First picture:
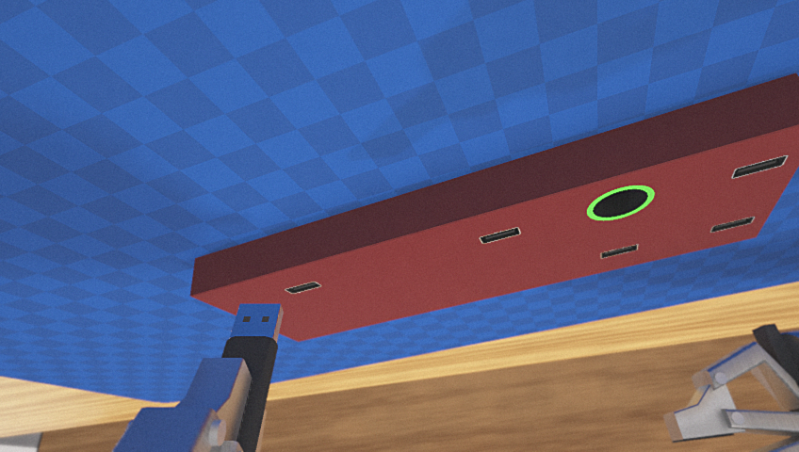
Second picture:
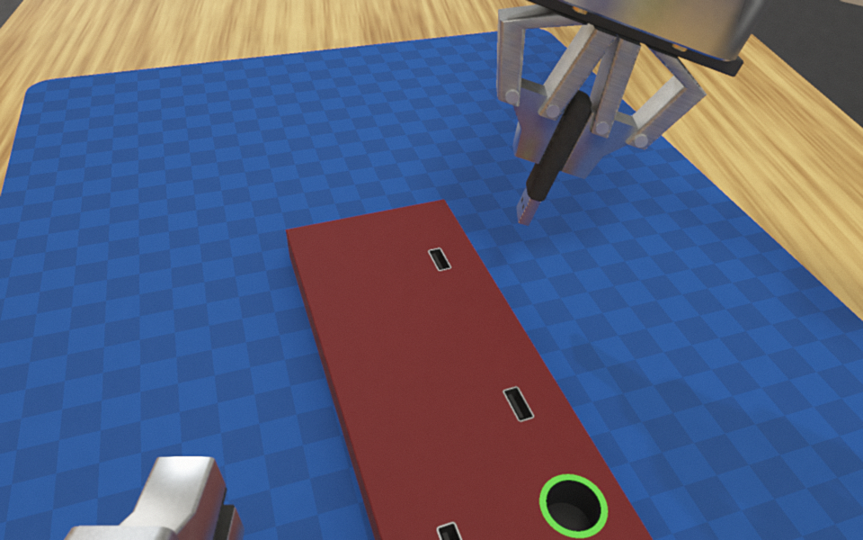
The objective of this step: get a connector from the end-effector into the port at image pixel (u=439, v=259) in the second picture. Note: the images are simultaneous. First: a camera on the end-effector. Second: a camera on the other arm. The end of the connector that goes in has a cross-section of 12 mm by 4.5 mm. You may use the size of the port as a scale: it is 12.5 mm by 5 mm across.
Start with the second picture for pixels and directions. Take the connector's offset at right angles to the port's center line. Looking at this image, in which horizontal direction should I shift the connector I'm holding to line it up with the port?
To the left.
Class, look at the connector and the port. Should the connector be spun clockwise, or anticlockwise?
anticlockwise
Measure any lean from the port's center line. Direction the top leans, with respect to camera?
Away from the camera.
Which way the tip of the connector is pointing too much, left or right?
It points too much to the left.
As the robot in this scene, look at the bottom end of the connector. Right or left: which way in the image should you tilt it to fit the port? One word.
right
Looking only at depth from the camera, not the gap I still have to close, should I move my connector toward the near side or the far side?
Toward the near side.
